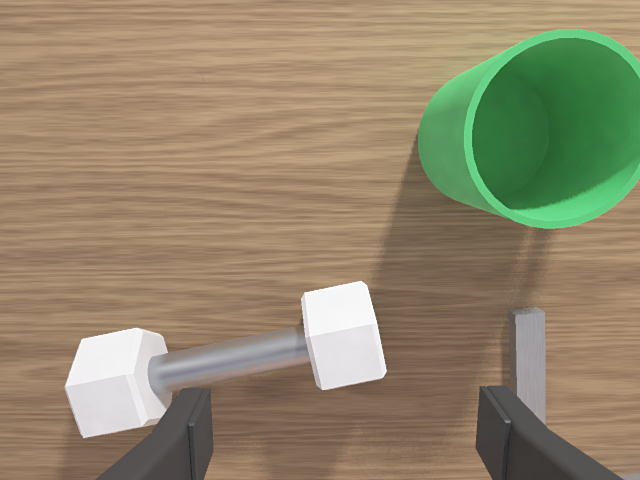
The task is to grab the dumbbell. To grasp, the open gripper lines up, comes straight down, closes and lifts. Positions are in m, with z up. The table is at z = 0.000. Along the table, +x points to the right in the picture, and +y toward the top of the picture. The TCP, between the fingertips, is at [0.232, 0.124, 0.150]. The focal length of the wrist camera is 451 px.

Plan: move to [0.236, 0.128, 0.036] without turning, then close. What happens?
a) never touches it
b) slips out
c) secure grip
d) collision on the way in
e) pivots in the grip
b

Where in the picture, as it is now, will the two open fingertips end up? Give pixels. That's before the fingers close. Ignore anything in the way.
[262, 300] and [417, 299]

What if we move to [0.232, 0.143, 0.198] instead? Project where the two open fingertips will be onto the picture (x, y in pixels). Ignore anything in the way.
[163, 464] and [553, 460]

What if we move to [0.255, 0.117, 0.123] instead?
[284, 395] and [508, 393]

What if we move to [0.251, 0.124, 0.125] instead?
[273, 382] and [501, 380]

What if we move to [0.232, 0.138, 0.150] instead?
[210, 381] and [479, 379]

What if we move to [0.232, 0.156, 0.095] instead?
[236, 282] and [438, 281]

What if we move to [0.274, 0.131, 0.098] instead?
[329, 337] and [529, 336]

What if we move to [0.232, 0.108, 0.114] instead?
[232, 403] and [445, 401]
